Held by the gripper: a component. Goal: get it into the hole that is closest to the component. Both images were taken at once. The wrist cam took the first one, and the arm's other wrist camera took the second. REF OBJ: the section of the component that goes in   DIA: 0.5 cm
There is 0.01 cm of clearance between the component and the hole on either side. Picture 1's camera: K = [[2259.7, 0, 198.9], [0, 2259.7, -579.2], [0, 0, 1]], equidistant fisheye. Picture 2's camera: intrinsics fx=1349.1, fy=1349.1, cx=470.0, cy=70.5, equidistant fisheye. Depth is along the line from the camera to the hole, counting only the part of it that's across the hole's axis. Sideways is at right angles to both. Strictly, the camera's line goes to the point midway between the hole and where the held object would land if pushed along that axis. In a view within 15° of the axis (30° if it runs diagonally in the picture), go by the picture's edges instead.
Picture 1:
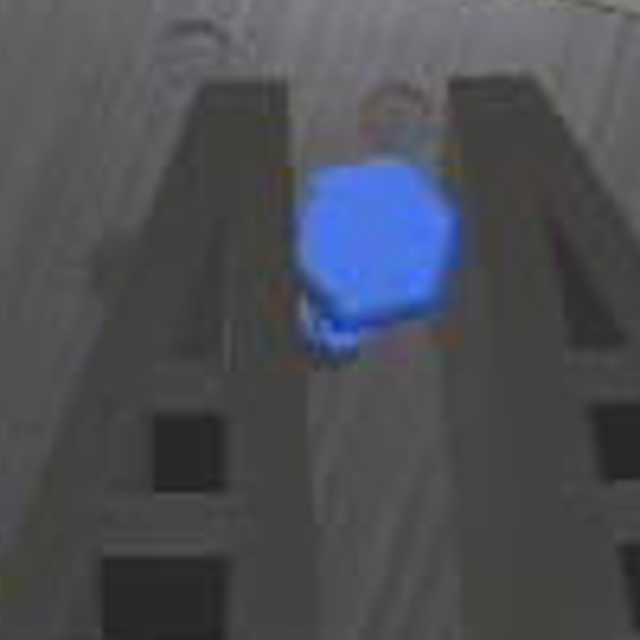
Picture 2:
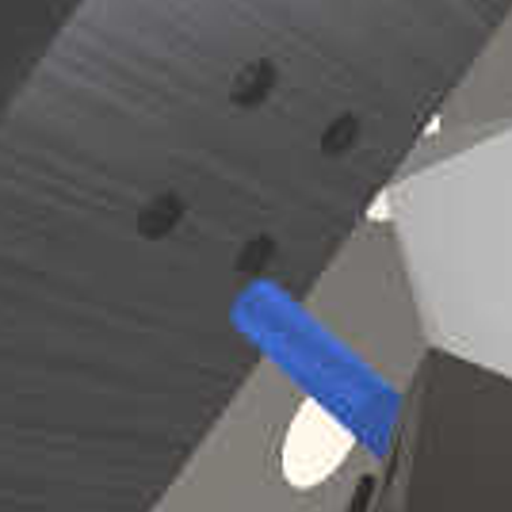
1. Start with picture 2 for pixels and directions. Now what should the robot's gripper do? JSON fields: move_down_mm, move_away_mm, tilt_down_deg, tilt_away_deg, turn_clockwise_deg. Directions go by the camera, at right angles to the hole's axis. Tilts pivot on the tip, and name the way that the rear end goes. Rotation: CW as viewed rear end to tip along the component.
{"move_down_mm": 0.0, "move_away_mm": 0.0, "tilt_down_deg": 0, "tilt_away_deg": 0, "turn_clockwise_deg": 0}
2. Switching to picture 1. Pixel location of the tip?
[337, 310]
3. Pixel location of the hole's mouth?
[326, 333]
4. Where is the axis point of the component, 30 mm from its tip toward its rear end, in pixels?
[372, 240]
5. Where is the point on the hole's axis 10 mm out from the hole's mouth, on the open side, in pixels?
[335, 316]
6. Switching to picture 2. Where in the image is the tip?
[252, 302]
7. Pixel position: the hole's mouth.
[160, 216]
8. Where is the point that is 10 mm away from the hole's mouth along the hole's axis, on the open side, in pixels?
[228, 280]
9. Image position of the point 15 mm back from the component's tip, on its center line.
[372, 412]
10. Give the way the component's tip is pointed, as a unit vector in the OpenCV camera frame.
[-0.70, -0.48, 0.53]
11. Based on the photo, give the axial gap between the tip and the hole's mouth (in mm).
13.3 mm
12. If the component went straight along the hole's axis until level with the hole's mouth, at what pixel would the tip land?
[160, 215]
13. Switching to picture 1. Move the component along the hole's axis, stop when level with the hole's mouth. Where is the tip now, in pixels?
[326, 333]
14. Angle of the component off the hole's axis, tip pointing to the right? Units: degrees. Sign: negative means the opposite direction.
0
